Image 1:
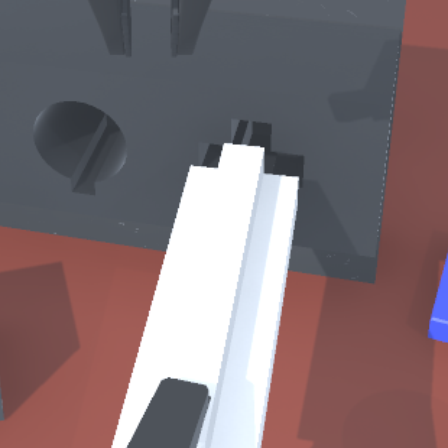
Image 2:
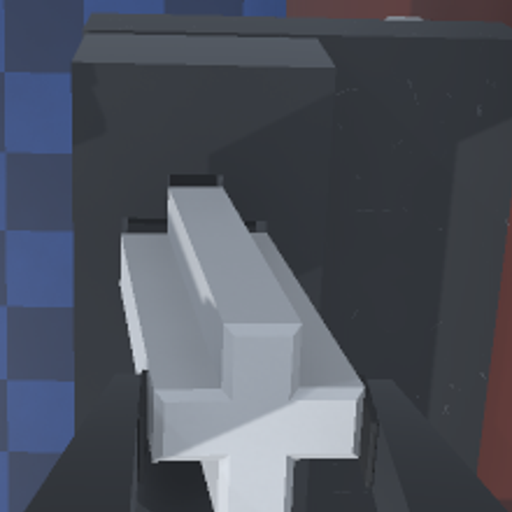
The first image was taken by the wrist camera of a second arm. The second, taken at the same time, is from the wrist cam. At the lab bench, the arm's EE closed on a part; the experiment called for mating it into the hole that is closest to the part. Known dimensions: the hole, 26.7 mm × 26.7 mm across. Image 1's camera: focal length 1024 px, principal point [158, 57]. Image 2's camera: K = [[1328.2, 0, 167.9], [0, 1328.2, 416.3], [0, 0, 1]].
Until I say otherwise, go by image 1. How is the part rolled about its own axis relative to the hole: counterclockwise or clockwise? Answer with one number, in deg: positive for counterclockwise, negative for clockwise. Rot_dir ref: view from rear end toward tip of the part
0.0

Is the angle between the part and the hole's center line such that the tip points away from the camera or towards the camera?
Towards

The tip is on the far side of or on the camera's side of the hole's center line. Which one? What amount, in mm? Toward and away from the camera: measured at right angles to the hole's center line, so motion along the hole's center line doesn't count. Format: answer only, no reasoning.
0.1 mm to the camera's side

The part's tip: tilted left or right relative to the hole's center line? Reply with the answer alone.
Left

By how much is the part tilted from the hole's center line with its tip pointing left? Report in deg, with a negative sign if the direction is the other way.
3.1
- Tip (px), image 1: [244, 182]
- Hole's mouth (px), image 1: [250, 165]
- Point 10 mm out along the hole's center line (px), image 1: [243, 189]
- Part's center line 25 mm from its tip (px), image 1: [228, 257]
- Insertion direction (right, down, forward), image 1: [0.25, -0.50, 0.83]
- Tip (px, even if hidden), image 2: [192, 257]
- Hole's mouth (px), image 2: [193, 245]
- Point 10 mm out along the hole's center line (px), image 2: [193, 261]
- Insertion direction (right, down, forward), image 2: [0.01, -0.40, 0.92]
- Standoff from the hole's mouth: 7.5 mm
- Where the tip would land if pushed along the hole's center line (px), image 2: [192, 246]
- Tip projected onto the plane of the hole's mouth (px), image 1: [250, 164]
